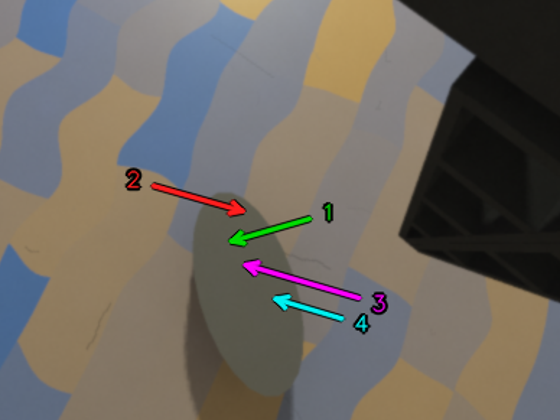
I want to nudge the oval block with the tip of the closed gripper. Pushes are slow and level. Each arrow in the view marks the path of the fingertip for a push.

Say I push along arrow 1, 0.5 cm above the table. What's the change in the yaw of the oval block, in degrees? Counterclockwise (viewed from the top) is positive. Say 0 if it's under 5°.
33
